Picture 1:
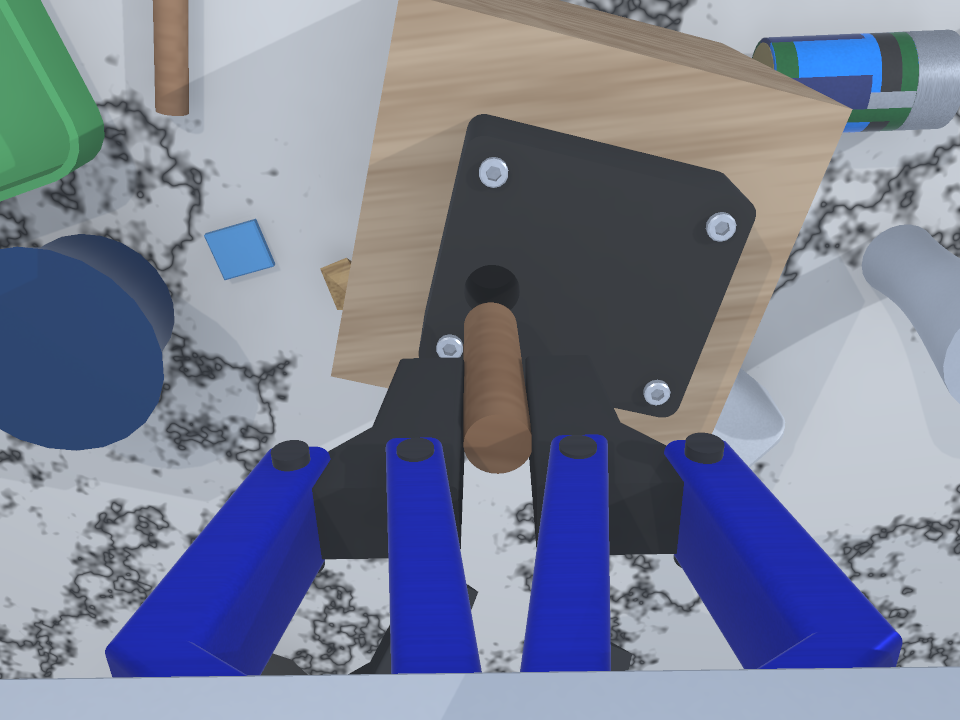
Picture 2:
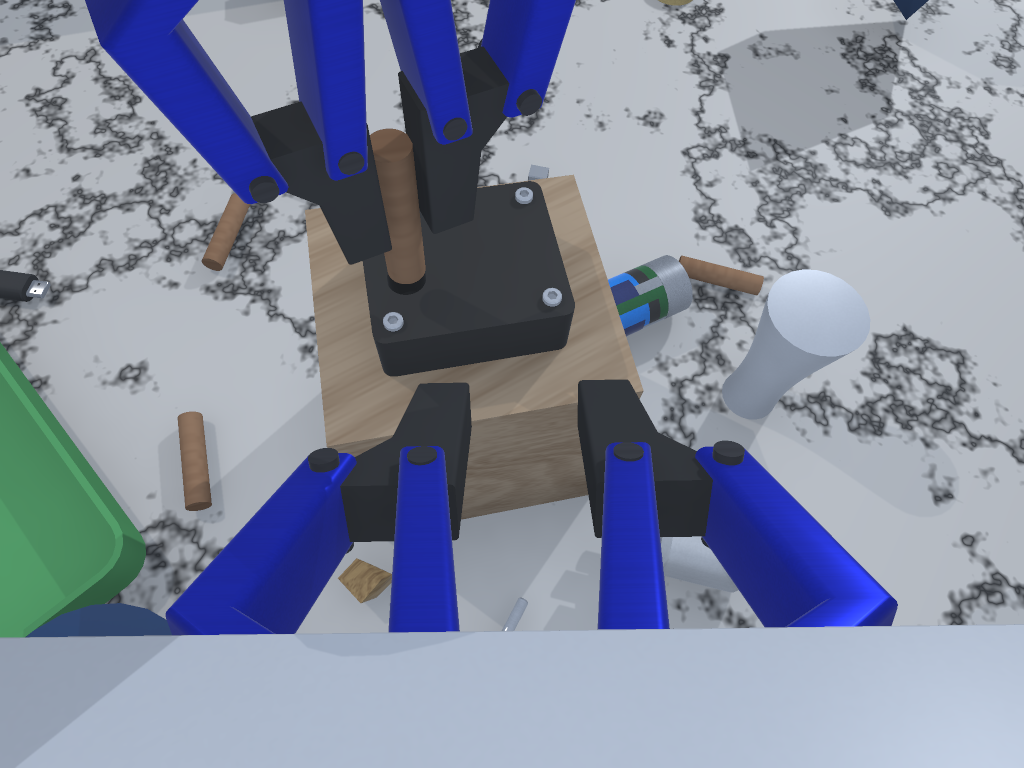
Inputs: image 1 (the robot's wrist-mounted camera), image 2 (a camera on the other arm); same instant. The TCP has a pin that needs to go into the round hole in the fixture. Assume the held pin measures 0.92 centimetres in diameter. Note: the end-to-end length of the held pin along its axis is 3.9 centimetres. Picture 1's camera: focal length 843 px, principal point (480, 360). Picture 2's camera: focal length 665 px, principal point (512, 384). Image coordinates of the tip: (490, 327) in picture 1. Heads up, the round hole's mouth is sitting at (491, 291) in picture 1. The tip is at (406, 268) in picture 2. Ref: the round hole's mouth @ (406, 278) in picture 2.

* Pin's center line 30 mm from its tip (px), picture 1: (496, 412)
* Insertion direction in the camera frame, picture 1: [0.01, -0.46, 0.89]
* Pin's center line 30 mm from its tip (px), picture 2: (393, 178)
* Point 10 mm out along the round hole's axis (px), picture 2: (402, 254)
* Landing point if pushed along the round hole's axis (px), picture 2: (410, 288)
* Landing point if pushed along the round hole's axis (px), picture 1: (490, 307)

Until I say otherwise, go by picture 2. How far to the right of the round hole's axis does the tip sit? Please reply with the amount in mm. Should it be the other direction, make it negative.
0

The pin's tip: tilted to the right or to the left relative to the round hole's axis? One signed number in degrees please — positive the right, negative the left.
-1

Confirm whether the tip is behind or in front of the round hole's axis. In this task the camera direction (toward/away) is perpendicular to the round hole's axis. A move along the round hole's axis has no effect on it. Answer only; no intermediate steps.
In front

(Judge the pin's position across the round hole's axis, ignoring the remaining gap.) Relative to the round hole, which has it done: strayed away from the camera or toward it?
toward

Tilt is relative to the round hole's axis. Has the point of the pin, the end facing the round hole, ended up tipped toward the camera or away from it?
Toward the camera

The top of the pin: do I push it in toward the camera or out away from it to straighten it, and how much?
In toward the camera, 2 degrees
